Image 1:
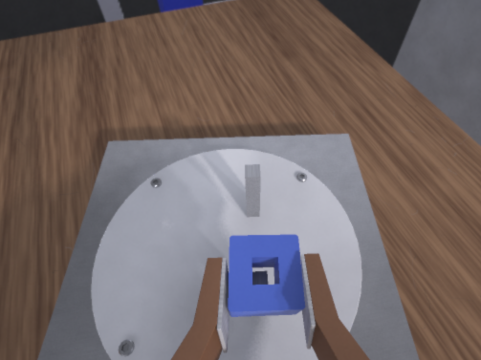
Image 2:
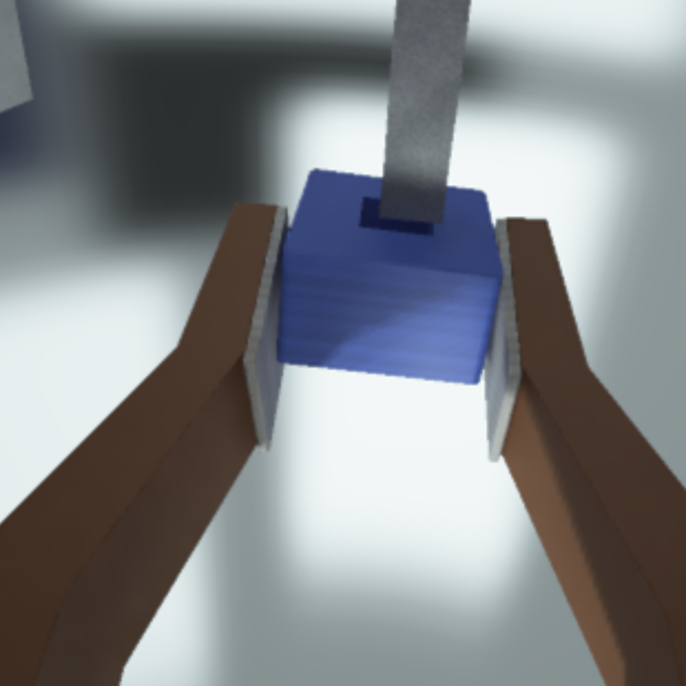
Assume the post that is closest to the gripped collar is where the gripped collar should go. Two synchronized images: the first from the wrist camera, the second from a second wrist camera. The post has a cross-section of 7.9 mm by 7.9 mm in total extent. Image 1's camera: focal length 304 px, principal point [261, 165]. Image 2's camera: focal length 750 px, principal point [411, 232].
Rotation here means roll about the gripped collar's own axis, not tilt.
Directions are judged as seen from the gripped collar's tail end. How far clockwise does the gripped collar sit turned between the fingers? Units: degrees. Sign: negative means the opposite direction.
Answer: 0
